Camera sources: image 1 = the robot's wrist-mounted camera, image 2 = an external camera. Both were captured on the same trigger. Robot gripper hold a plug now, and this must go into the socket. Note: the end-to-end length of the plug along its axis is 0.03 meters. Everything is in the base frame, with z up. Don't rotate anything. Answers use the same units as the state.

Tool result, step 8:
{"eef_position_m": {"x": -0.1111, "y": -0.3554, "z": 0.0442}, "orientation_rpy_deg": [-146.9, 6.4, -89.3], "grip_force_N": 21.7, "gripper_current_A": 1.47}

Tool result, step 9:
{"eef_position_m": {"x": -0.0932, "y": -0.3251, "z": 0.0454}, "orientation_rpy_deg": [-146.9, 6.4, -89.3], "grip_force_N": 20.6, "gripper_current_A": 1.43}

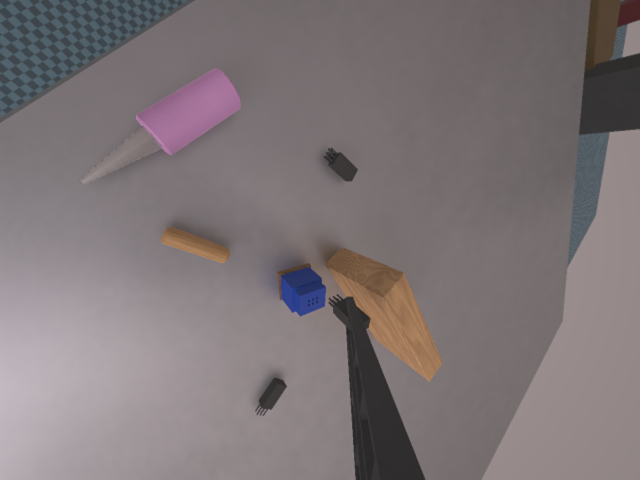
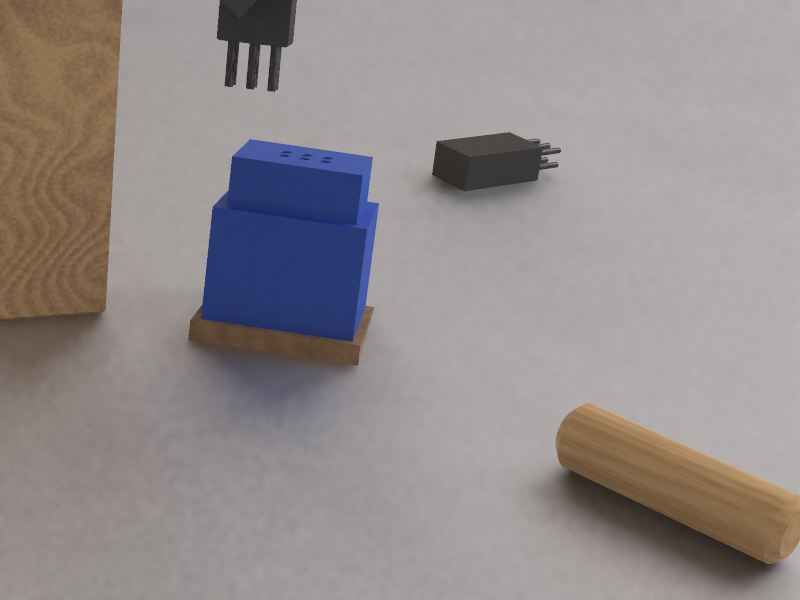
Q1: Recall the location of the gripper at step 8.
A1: {"x": -0.1111, "y": -0.3554, "z": 0.0442}
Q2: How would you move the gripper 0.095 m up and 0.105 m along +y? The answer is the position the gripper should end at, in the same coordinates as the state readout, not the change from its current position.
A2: {"x": -0.0932, "y": -0.2201, "z": 0.1404}
